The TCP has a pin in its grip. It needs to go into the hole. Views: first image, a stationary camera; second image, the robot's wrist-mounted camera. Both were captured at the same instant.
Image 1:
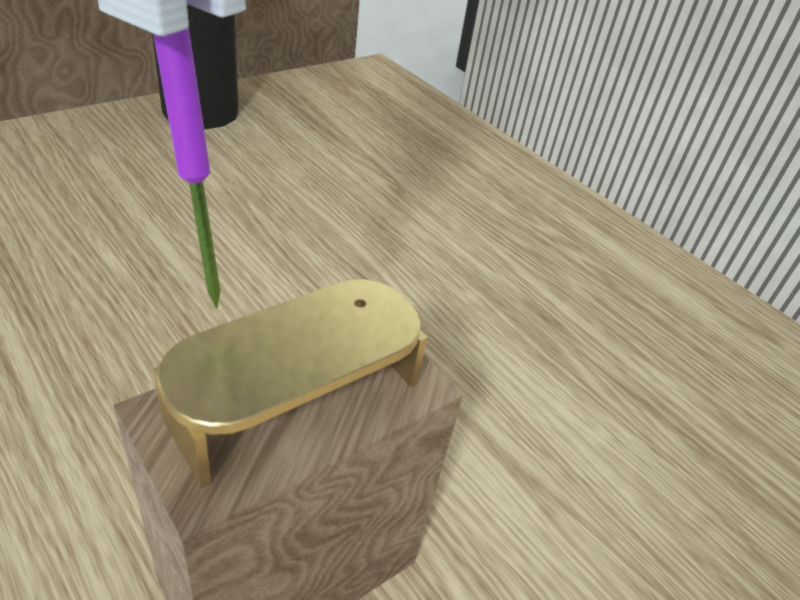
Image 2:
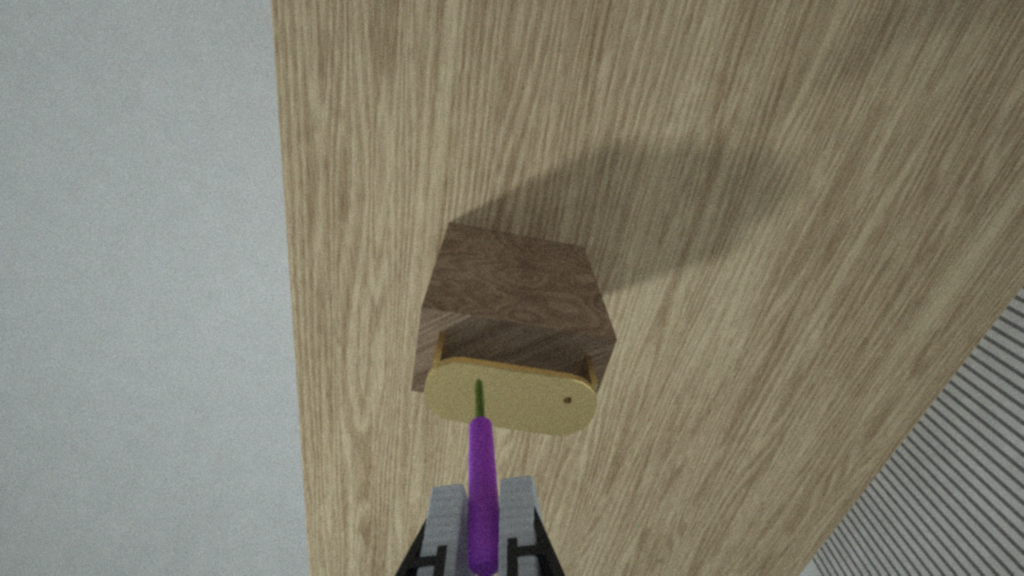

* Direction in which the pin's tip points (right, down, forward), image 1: [0.01, 0.88, 0.47]
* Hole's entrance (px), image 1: (360, 303)
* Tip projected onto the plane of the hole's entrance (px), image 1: (218, 327)
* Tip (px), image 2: (478, 379)
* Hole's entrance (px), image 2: (567, 400)
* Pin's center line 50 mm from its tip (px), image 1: (188, 135)

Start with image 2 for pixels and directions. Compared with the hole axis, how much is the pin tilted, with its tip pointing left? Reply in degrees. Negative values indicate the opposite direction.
5

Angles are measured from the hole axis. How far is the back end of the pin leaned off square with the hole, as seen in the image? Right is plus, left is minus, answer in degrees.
5°

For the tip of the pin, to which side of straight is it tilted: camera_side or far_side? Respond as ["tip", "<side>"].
["tip", "far_side"]

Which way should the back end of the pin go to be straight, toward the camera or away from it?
Away from the camera, by 15°.
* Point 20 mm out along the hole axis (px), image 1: (365, 254)
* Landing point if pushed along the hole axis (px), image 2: (479, 367)
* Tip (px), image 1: (216, 308)
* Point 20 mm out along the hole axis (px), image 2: (572, 432)
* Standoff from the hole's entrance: 8.0 mm
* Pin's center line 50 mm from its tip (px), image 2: (481, 442)

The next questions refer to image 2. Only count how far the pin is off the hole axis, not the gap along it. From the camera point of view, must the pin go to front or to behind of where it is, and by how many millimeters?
To behind, 21.2 mm

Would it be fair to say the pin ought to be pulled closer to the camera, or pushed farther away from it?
pushed
